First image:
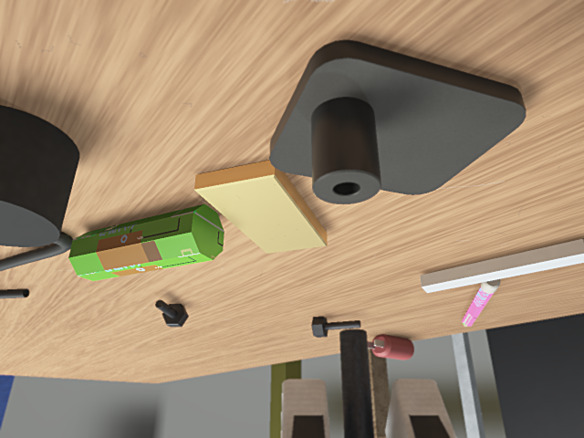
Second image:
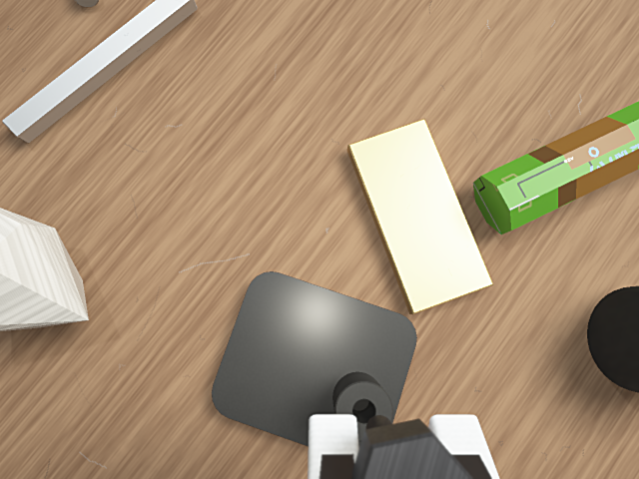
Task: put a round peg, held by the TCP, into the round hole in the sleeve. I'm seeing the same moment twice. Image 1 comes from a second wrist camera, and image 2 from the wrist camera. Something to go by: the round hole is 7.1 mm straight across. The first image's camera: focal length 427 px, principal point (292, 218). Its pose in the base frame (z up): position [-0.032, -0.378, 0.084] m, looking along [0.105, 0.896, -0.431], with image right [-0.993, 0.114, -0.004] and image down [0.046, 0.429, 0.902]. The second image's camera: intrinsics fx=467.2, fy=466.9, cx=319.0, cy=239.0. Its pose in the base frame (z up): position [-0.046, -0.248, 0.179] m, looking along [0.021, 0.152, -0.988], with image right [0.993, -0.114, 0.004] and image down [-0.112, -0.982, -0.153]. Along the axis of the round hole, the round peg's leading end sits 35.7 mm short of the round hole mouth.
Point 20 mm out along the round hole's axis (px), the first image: (351, 262)
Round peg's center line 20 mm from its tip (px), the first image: (358, 427)
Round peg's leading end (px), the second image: (379, 429)
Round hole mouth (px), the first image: (346, 189)

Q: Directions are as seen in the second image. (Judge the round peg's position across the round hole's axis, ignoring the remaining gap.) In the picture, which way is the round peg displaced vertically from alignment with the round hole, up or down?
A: Up

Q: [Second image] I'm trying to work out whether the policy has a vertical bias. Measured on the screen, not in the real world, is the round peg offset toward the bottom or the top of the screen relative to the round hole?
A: Top
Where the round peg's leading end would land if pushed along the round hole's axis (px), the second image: (364, 400)
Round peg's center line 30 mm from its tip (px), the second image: (401, 472)
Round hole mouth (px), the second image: (364, 411)
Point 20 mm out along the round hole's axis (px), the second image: (371, 427)
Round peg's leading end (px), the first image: (352, 331)
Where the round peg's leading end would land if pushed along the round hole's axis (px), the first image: (345, 195)
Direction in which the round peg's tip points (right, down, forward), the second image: [0.00, 0.16, 0.99]
